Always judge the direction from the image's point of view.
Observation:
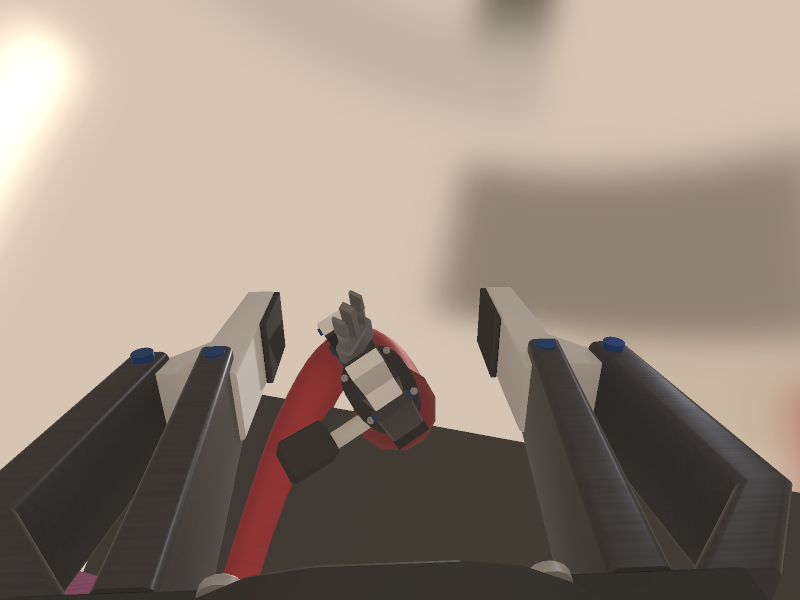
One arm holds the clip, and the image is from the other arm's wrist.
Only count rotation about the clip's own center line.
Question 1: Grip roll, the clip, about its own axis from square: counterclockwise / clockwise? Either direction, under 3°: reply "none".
Counterclockwise
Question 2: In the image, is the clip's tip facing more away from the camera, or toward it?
Toward
